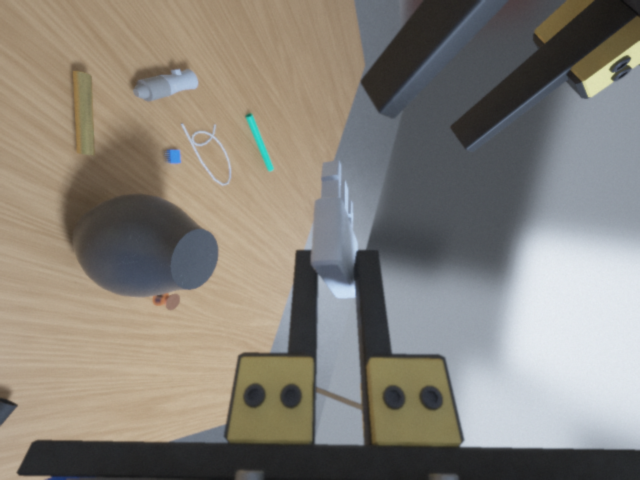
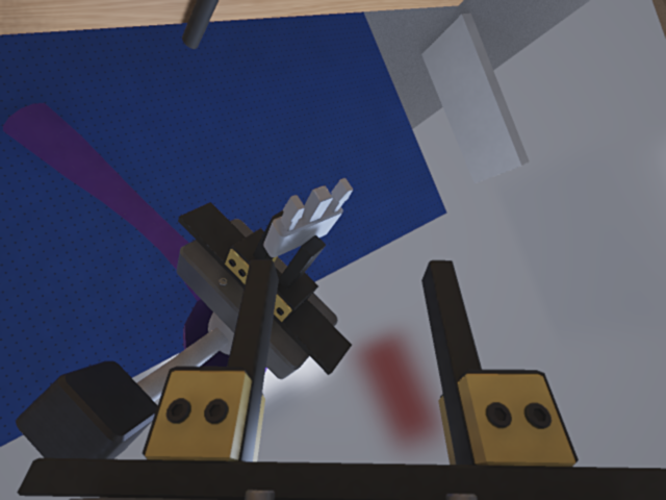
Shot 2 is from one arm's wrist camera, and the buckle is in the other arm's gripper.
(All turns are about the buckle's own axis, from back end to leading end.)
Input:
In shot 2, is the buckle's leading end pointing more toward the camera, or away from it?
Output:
toward
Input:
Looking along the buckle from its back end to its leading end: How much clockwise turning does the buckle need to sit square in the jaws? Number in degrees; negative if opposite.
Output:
14
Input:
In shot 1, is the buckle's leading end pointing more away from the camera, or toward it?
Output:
away
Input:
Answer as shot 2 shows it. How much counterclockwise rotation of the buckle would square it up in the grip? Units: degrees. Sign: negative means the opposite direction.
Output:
14
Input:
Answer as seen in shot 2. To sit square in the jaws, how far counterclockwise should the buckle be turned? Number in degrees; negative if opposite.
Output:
14
